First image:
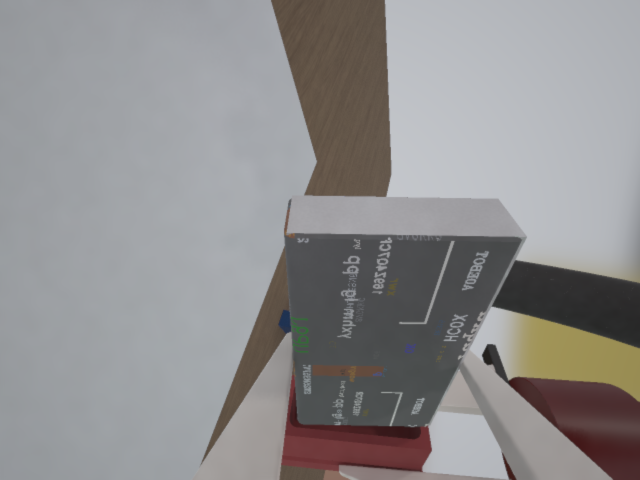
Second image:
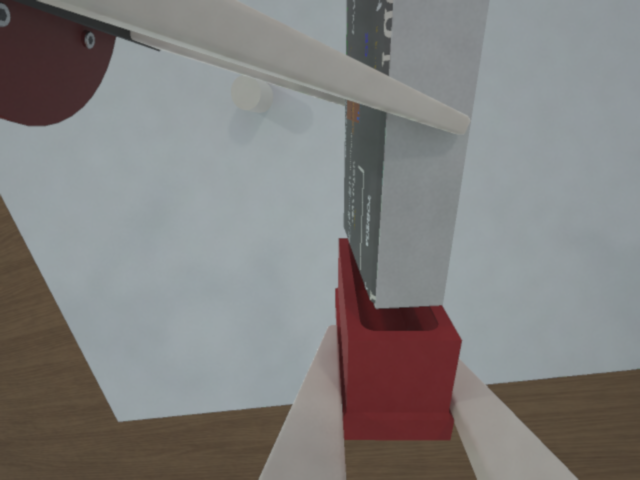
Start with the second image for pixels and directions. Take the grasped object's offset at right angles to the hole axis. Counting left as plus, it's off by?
0.9 mm
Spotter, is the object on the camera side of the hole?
Yes
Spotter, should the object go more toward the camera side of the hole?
No
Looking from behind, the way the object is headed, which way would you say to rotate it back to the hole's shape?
Clockwise.
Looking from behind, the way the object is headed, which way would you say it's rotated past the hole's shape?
Counterclockwise.
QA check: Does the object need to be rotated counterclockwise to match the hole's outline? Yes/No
No
